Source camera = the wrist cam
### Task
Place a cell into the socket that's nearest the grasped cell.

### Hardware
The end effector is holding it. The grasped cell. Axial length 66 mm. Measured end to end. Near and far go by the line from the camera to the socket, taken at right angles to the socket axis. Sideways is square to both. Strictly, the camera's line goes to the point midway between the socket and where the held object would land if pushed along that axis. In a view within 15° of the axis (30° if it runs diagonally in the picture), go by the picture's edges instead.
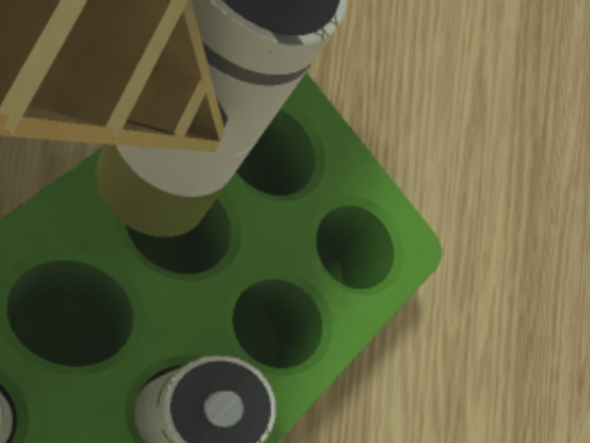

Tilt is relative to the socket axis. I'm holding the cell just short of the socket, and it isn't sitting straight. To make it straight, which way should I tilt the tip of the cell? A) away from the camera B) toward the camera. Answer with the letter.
A

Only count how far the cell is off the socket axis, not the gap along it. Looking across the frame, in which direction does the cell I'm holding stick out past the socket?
To the left.
